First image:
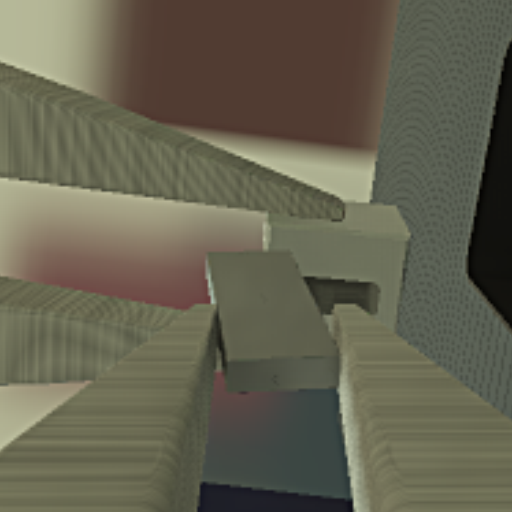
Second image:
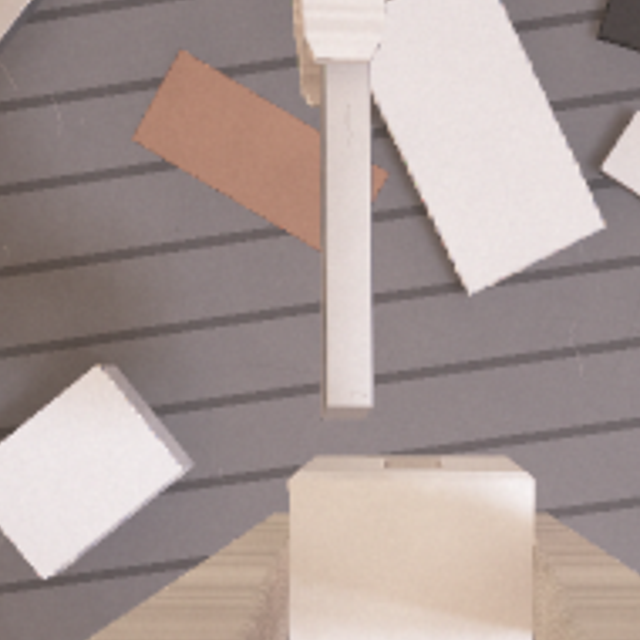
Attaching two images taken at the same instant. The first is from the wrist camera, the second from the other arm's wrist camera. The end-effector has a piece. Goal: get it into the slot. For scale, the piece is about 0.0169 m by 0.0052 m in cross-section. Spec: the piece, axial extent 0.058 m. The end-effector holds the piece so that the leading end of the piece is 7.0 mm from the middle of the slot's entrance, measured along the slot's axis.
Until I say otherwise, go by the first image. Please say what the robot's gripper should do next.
Swing the piece's back end 6.6 degrees to the left, pivoting on its tip. Roll it 5.8 degrees clockwise, as seen from its back end. Move the piece 17 mm to the right and 10 mm further from the camera. Then guide it straight in.
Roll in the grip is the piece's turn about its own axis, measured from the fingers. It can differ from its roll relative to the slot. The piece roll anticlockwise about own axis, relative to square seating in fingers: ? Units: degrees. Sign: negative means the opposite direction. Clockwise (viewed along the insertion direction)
0.0
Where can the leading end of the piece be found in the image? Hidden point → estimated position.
(248, 263)
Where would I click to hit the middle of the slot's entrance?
(332, 296)
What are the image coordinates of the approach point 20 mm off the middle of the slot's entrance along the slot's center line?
(338, 329)
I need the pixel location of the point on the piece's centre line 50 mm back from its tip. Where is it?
(277, 353)
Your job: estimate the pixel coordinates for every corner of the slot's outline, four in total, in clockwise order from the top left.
(287, 274), (381, 283), (376, 319), (283, 310)
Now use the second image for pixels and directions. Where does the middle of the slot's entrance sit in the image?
(412, 463)
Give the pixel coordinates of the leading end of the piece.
(346, 413)
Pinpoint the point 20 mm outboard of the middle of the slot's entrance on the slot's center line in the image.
(412, 309)
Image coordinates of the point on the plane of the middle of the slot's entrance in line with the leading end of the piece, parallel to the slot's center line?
(347, 474)
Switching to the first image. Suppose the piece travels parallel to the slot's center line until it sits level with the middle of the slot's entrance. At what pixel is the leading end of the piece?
(249, 254)
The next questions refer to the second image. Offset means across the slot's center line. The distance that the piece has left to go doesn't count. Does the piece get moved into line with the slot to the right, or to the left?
right
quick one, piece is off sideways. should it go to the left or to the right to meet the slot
to the right
